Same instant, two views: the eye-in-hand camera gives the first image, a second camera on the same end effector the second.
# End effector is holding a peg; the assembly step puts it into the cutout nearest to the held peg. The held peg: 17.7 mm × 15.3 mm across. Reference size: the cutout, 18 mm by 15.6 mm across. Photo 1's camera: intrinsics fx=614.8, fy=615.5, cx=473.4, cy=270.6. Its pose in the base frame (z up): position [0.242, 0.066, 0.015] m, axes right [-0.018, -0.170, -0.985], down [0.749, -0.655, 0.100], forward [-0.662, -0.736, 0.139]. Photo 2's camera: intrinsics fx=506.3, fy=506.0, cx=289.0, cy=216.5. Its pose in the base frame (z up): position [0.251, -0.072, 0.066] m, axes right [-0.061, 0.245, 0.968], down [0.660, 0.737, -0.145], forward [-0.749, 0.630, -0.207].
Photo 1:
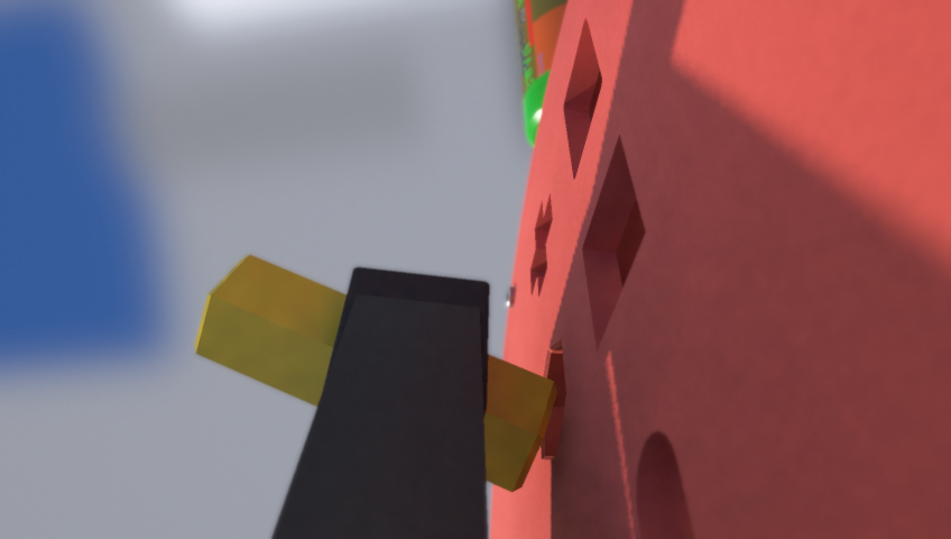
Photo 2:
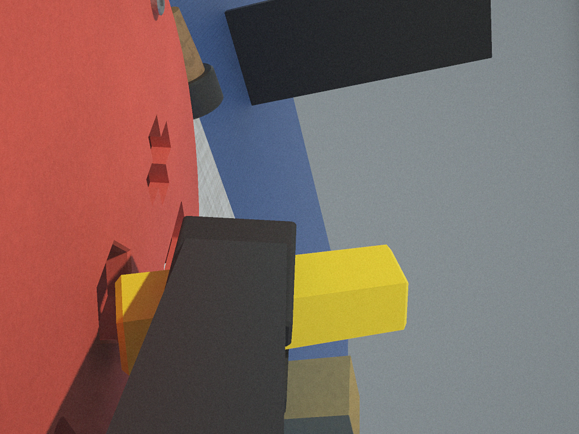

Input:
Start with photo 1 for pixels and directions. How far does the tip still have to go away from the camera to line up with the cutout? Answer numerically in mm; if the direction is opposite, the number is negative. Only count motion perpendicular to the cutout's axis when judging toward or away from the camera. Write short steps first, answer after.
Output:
Photo 1: tip at x=536, y=438, cutout at x=551, y=400
Photo 2: tip at x=120, y=326, cutout at x=116, y=293
Let g be the gap along the axis, d the offset away from photo 1's camera, and s the offset downward in photo 1
s ≈ 5.5 mm
In photo 1 it looks 1.6 mm out along the axis: 0.98 g + 0.2 d - 0.01 s = 1.6
In photo 2 it looks 5.3 mm across the axis (down is positive): -0.93 d + 0.38 s = 5.3
Solving: g = 2.4 mm, d = -3.5 mm
Answer: 3.5
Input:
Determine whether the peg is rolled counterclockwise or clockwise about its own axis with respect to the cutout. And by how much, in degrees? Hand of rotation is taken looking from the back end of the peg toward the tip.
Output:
2° clockwise
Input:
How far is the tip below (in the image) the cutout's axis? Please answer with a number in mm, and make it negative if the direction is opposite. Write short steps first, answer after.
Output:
Tip at x=536, y=438, cutout at x=551, y=400
Gap along the axis ≈ 2.4 mm
Pushed straight in, it lands at x=553, y=440
Its miss has a component of 39.6 px down in the image
Scale that way ≈ 7.19 px/mm
Offset = 39.6 / 7.19 = 5.5 mm
Answer: 5.5
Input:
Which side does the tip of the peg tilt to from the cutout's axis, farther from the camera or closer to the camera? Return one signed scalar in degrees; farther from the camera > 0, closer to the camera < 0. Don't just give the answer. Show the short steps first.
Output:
If it were straight, the peg would be seen about 79° from end-on
It's seen about 84° from end-on
Its back end leans 84 - 79 = 5° farther from the camera, so its tip points closer to the camera
Answer: -5
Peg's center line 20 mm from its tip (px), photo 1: x=405, y=382
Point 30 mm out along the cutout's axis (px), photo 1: x=345, y=379
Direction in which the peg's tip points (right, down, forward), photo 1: [0.92, 0.37, -0.09]
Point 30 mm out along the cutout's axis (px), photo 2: x=292, y=302
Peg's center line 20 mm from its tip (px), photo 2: x=241, y=309
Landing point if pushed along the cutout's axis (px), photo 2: x=105, y=326
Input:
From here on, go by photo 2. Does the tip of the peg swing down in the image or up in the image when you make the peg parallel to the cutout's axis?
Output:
Up
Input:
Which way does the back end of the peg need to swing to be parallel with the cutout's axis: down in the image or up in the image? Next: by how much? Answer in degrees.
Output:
11° down
